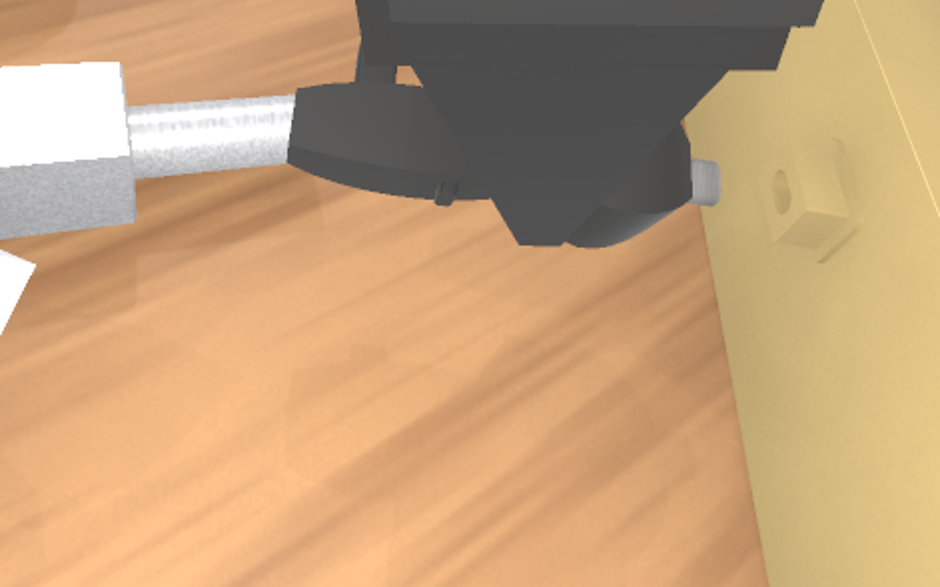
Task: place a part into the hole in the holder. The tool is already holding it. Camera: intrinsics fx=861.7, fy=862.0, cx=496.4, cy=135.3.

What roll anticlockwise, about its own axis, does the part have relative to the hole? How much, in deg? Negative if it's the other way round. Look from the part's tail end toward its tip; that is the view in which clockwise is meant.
-17
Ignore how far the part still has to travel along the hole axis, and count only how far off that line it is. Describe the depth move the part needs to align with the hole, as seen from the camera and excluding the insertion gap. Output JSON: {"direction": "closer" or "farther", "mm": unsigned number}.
{"direction": "closer", "mm": 4}
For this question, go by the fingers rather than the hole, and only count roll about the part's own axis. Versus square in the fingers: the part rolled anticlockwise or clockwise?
clockwise
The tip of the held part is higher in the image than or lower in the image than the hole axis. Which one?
lower
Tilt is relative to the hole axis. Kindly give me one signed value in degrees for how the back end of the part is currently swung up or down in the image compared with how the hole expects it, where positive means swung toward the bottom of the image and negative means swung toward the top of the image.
+2°
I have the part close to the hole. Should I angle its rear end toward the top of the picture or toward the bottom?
Top
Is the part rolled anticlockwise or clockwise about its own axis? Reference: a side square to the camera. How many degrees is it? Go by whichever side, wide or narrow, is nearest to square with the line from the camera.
anticlockwise, 22°
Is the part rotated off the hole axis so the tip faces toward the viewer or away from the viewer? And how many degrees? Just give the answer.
0°
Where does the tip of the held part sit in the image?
[714, 184]
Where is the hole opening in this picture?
[781, 192]
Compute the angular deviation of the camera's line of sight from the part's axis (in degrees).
63°
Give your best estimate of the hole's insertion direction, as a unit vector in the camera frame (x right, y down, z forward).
[0.96, 0.18, 0.21]
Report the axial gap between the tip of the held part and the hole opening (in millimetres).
9 mm
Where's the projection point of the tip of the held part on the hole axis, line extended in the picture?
[726, 182]
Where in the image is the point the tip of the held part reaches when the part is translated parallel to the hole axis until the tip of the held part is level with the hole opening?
[768, 193]
